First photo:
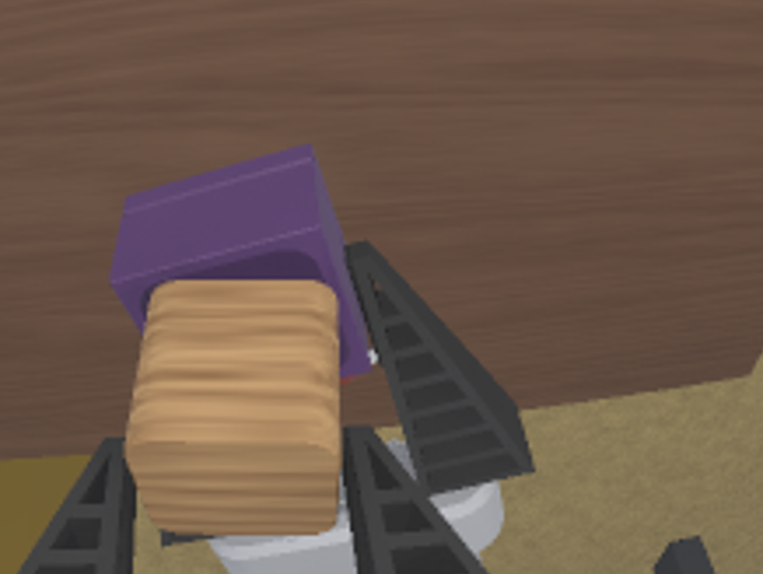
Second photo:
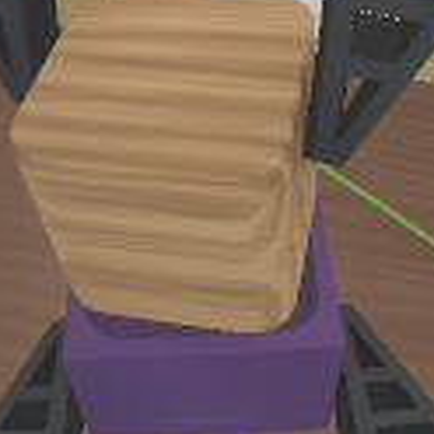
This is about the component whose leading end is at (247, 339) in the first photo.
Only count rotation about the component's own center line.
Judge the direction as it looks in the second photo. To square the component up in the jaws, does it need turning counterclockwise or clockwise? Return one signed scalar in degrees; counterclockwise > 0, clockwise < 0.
-3
